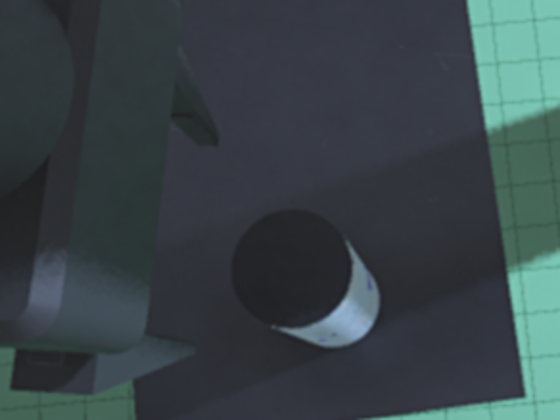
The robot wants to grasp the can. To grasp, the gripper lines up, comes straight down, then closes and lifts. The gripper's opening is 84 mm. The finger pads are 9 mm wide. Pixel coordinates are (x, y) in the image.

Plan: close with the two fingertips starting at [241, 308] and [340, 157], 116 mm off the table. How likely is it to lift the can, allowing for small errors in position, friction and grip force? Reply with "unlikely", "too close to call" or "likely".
too close to call
